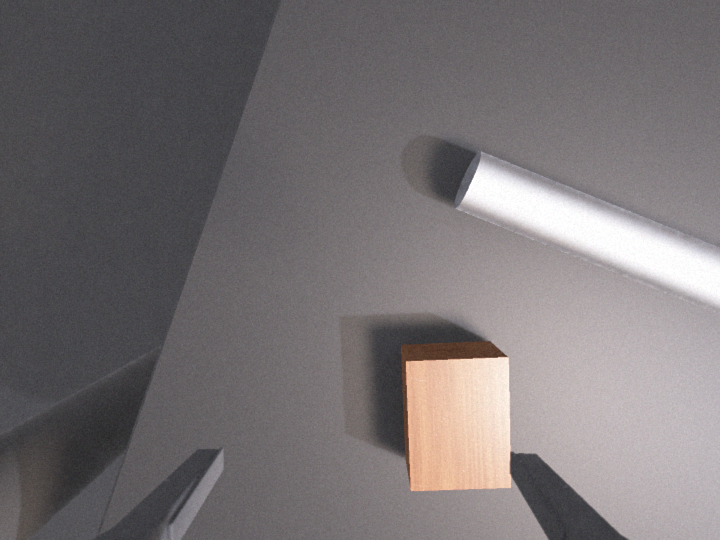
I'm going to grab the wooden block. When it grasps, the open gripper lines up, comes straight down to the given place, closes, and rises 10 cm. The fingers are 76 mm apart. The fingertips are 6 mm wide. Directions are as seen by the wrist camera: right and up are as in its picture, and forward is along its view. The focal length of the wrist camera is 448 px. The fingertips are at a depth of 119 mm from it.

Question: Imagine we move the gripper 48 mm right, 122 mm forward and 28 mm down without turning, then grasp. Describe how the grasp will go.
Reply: It's held firmly, and lifts cleanly.

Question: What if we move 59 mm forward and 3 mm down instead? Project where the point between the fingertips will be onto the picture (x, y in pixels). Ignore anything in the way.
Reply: (363, 405)

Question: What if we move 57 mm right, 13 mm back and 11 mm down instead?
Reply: (607, 528)
